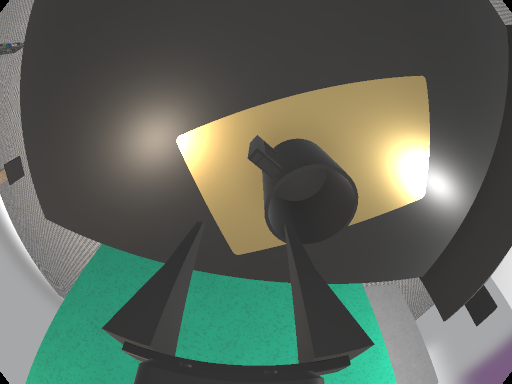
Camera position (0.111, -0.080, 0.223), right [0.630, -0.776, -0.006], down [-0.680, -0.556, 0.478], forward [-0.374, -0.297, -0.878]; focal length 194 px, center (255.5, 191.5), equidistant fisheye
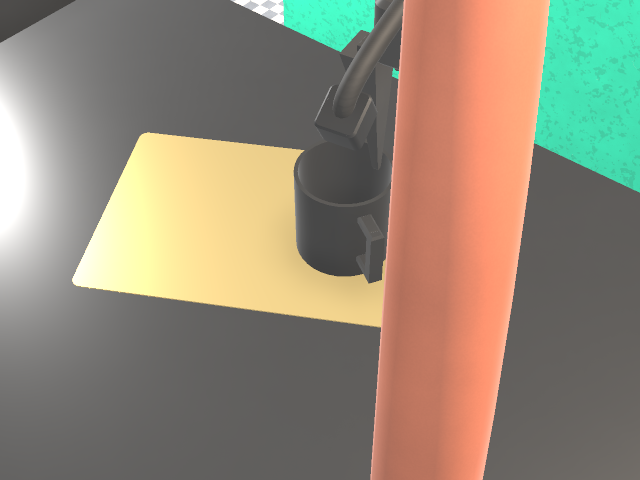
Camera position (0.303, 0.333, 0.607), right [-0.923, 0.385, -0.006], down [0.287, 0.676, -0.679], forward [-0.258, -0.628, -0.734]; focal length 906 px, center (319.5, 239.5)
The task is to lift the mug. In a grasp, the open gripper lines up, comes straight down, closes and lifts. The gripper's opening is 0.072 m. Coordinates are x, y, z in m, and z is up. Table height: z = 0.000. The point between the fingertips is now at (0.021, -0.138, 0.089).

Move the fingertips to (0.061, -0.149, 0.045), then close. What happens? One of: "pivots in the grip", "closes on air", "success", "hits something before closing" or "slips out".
success

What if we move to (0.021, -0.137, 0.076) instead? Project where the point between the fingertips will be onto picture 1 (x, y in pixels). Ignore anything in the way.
(243, 215)

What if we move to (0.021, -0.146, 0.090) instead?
(250, 230)
